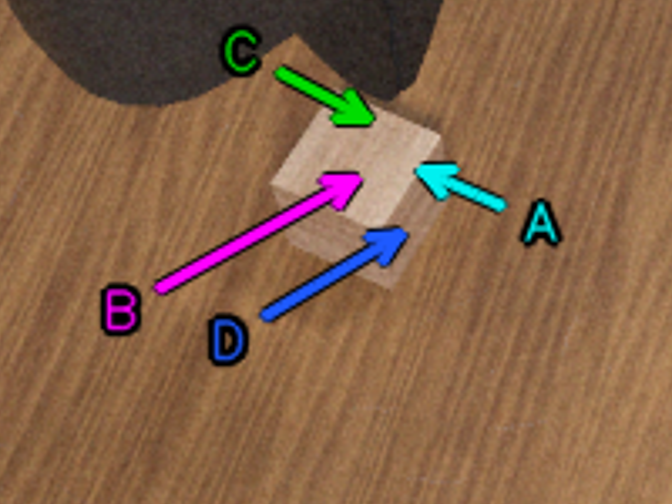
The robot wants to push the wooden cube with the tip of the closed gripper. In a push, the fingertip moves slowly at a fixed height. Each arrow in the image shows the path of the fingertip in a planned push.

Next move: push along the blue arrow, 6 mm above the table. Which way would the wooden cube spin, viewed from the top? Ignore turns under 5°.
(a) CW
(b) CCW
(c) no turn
b
